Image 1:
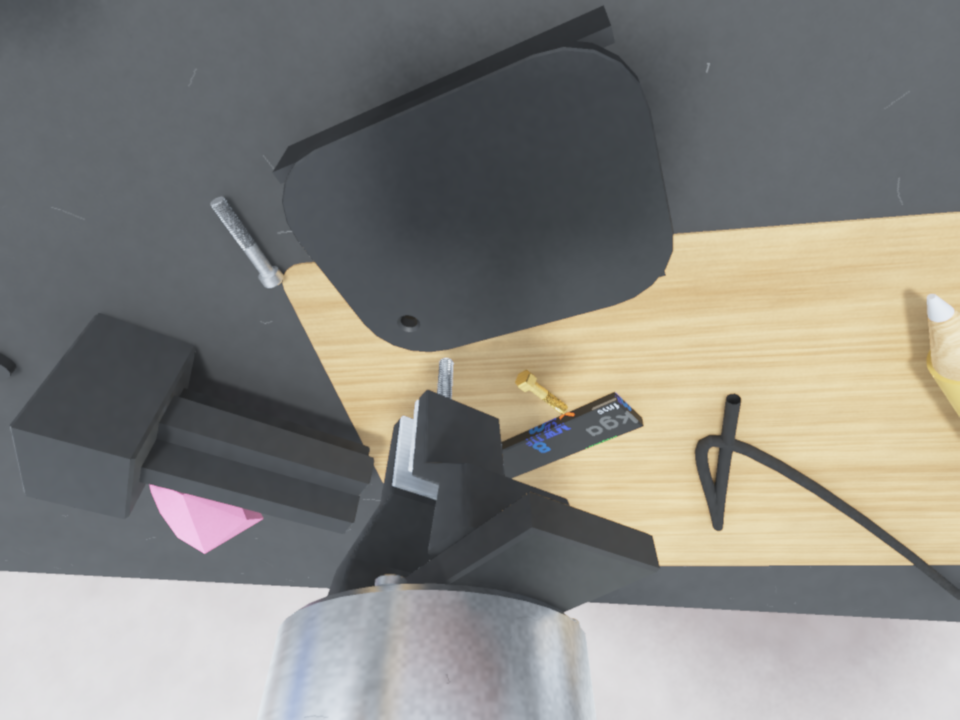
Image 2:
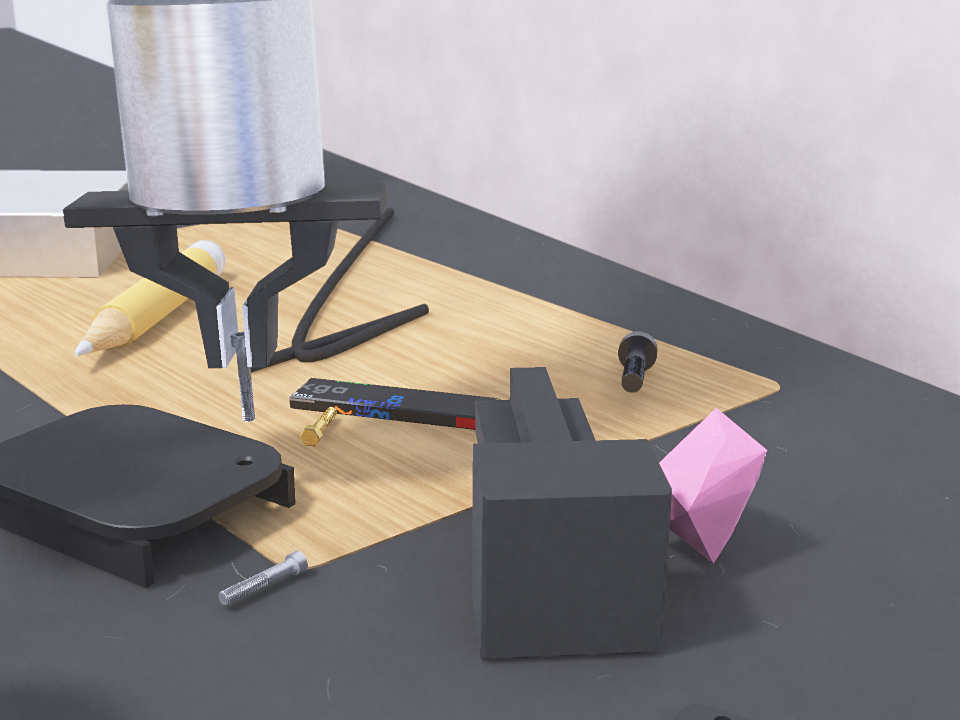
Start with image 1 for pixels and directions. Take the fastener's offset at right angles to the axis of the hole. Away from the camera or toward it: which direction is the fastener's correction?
Toward the camera.

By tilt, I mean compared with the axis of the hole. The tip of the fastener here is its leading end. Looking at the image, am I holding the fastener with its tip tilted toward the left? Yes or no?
Yes

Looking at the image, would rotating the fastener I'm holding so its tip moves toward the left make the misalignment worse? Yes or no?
Yes

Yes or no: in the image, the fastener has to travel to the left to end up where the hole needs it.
Yes

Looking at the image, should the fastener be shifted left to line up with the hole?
Yes
